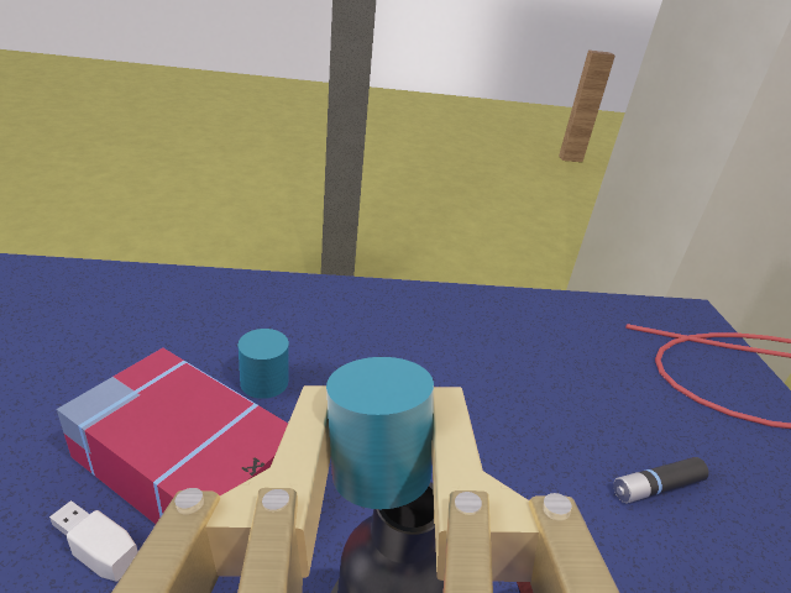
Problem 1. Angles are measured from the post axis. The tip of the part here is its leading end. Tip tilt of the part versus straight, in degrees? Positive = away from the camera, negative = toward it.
-9°
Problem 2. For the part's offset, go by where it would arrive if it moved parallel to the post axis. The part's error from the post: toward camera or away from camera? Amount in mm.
Toward camera, 1.4 mm.
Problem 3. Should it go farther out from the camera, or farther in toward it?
Farther out from the camera, 1.4 mm.
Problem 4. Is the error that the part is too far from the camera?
No
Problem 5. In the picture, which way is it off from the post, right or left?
left
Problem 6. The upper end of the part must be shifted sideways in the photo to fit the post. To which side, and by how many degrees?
Right, 8°
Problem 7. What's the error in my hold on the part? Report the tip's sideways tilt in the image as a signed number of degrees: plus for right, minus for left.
8°
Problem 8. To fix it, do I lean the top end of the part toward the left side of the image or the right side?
Right side
